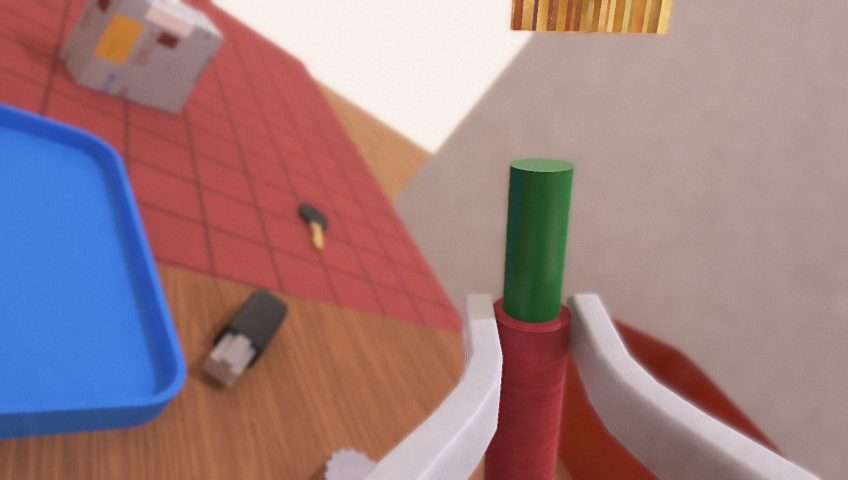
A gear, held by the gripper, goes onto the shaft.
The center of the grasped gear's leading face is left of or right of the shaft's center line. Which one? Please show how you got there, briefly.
Leading end at (585, 32), shaft at (541, 164)
Gap along the axis ≈ 19.8 mm
Pushed straight on, it lands at (573, 152)
Its miss has a component of 31.0 px right
Scale that way ≈ 6.12 px/mm
Offset = 31.0 / 6.12 = 5.1 mm
So: Right

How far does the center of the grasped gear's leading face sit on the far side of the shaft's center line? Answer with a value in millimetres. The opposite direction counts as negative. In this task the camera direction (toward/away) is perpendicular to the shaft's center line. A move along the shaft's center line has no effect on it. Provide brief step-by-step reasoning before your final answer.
Leading end at (585, 32), shaft at (541, 164)
Gap along the axis ≈ 19.8 mm
Pushed straight on, it lands at (573, 152)
Its miss has a component of 13.2 px farther from the camera
Scale that way ≈ 1.21 px/mm
Offset = 13.2 / 1.21 = 10.9 mm
So: 10.9

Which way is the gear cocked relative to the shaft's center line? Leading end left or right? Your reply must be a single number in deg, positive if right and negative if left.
-2

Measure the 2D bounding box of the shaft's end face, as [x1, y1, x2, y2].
[509, 158, 574, 171]

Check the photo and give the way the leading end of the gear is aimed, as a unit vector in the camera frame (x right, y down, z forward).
[-0.02, 0.93, 0.36]

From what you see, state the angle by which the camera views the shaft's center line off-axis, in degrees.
78°

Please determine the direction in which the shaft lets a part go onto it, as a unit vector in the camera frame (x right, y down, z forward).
[0.01, 0.94, 0.35]
